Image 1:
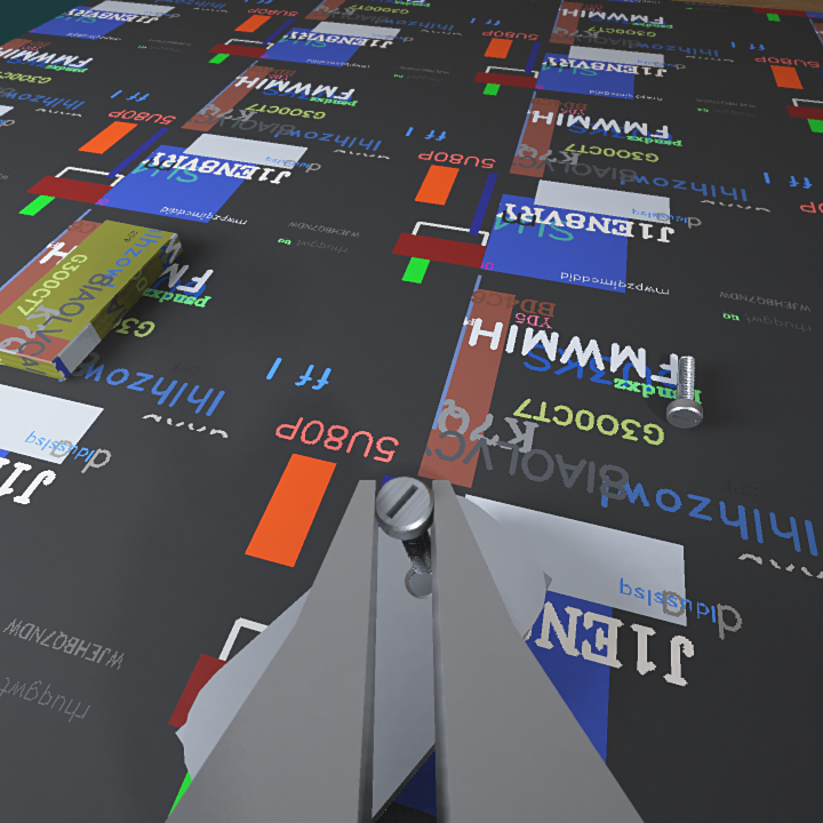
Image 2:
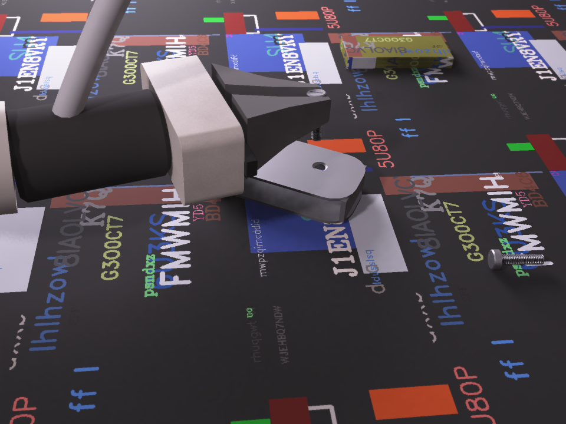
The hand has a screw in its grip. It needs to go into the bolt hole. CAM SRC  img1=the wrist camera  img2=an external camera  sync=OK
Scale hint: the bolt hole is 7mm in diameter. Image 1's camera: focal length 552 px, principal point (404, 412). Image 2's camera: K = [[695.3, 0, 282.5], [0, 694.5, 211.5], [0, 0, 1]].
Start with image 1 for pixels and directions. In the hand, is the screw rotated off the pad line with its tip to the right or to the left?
right
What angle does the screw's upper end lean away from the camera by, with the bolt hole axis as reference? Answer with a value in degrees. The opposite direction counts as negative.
-2
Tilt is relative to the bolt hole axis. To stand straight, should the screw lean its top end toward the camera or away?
away
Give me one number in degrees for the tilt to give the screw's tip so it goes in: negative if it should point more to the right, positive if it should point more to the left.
+10°
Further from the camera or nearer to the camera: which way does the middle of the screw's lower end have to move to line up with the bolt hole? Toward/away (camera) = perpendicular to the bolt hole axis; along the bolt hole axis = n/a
further
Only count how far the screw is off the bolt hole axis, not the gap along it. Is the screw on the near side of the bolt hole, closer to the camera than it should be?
Yes
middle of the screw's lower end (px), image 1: (424, 562)
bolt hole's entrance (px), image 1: (422, 581)
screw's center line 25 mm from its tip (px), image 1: (406, 512)
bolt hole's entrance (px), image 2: (319, 166)
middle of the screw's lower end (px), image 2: (316, 139)
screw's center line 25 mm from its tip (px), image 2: (316, 99)
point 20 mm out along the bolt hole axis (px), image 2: (322, 139)
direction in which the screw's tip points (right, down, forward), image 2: [0.03, 0.85, 0.53]
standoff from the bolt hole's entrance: 20.7 mm
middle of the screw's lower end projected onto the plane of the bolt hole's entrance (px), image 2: (314, 167)
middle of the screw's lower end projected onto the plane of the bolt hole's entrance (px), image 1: (422, 595)
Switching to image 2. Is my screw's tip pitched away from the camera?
No.
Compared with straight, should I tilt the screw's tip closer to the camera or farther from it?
Farther from the camera.
